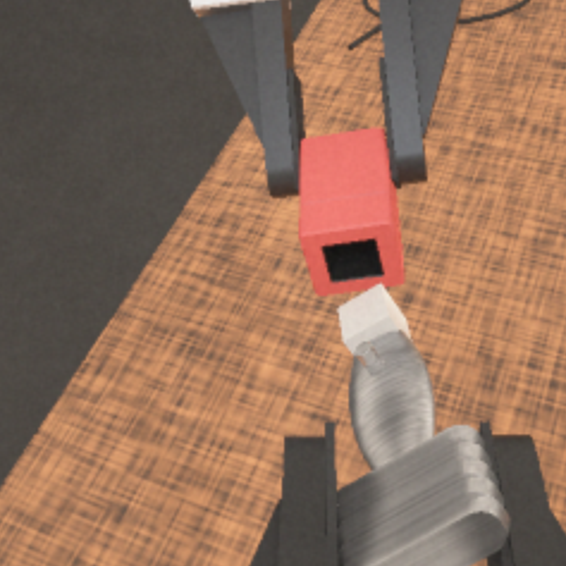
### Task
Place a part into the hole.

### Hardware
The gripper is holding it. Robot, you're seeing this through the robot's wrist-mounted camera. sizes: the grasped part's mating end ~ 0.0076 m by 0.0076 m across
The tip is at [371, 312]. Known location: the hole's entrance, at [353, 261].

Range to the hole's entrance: 16.8 cm
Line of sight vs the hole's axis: 48°
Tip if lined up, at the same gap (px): [355, 325]
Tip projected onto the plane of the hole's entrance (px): [367, 247]
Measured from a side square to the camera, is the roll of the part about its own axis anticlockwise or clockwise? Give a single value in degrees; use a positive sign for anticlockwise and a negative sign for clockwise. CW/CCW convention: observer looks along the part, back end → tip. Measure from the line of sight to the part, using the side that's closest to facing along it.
20
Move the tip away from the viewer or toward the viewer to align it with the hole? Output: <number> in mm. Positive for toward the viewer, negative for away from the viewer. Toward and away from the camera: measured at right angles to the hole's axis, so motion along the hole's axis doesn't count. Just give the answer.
-3.0
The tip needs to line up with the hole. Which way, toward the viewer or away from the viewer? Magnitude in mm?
Away, 3.0 mm
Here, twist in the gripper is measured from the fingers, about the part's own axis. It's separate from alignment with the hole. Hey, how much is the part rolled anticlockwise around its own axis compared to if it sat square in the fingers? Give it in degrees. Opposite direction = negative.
32
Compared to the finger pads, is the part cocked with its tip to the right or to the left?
Left
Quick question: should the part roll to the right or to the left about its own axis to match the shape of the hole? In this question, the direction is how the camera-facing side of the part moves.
Right
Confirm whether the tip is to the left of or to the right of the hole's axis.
Right
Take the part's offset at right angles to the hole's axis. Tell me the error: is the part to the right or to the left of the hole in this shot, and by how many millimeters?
To the right, 2.5 millimeters
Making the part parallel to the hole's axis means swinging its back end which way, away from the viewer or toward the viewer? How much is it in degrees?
Away, 15°
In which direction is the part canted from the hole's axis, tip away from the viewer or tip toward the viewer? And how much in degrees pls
Away, 15°
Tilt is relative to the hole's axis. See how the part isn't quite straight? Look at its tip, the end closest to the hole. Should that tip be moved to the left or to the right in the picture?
Right
